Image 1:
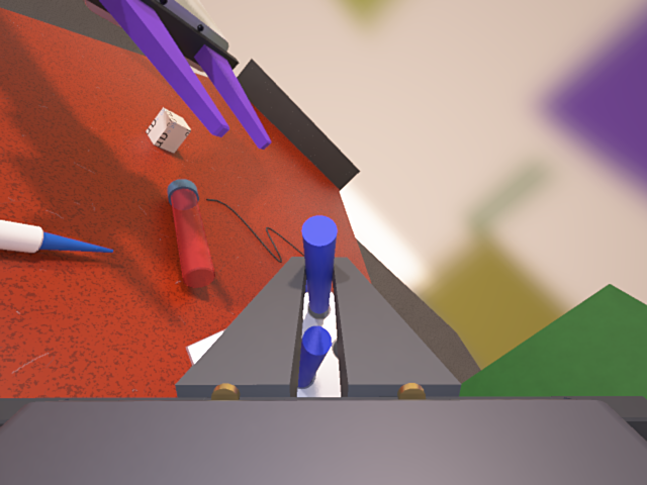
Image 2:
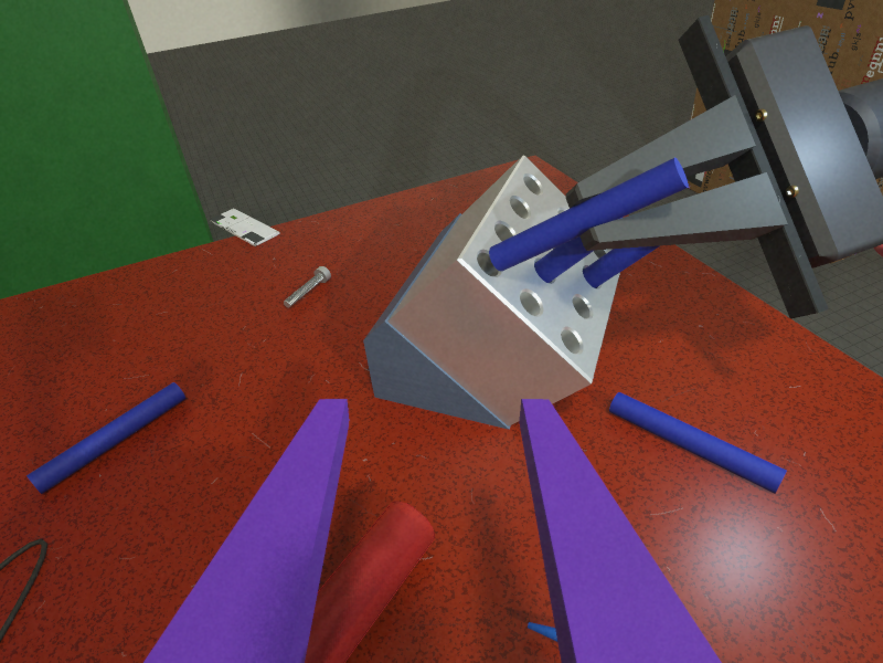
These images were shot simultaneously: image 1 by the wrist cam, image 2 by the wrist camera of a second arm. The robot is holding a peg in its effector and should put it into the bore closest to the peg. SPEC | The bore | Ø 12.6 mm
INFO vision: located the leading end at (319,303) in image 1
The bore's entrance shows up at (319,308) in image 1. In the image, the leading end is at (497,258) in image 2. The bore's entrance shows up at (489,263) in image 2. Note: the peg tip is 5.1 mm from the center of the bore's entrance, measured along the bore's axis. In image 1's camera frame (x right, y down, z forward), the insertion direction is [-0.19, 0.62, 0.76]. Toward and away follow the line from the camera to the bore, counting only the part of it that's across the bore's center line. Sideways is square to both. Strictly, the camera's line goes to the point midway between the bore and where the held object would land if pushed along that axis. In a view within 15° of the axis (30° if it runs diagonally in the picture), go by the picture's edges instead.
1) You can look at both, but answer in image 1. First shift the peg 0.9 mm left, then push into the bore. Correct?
No. That move goes the wrong way. Swing the peg's back end 6.1° right and 13.4° away from the camera, pivoting on its leading end. Move the peg 0.9 mm right. Then slide it straight in.
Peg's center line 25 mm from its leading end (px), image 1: (319,288)
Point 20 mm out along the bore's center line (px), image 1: (325,291)
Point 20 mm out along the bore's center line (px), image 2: (519,238)
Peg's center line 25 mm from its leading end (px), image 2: (545,236)
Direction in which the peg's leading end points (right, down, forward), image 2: [-0.76, 0.31, 0.57]
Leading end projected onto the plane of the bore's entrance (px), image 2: (489,264)
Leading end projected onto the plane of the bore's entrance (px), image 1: (317,307)
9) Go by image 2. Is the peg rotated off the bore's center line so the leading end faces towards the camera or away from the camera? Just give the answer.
Towards
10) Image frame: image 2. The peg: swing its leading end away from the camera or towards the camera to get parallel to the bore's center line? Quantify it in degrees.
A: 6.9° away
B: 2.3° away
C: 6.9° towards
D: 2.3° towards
A
